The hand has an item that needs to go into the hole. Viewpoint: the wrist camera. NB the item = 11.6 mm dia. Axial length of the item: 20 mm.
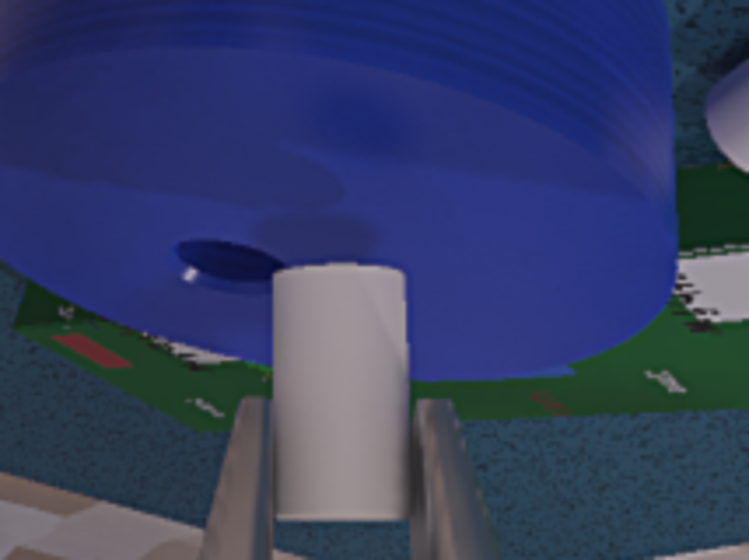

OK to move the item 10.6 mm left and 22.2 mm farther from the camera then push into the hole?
No. Tilt the item's tail end 9.9° left and 12.4° closer to the camera, pivoting on its tip. Then make that move, and slide it straight in.
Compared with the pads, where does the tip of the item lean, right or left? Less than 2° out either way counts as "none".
none
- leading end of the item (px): (338, 276)
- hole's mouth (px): (228, 268)
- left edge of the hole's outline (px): (173, 258)
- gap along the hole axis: 7.9 mm
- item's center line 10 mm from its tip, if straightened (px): (322, 389)
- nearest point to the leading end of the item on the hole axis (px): (214, 340)
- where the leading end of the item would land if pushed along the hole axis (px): (349, 195)
